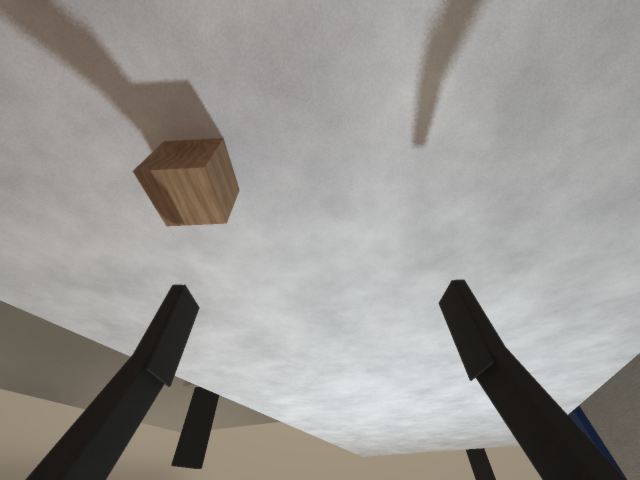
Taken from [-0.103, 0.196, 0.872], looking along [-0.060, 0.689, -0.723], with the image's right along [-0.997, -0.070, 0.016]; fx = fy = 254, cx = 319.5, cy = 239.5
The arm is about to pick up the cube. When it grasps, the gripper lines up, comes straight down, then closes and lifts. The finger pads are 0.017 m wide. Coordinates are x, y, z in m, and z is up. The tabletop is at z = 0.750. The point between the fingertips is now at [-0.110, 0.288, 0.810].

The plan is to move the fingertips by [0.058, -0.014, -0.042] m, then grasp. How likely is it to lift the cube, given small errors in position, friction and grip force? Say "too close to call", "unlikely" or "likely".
likely

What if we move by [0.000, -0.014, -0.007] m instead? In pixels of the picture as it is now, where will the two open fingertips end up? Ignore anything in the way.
[190, 262] and [451, 257]

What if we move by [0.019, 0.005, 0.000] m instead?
[151, 302] and [397, 298]

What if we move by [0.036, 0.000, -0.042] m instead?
[151, 228] and [351, 224]

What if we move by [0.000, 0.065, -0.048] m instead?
[239, 291] and [384, 289]

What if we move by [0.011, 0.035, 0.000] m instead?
[189, 334] and [396, 330]

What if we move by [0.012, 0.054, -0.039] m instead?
[216, 292] and [374, 289]
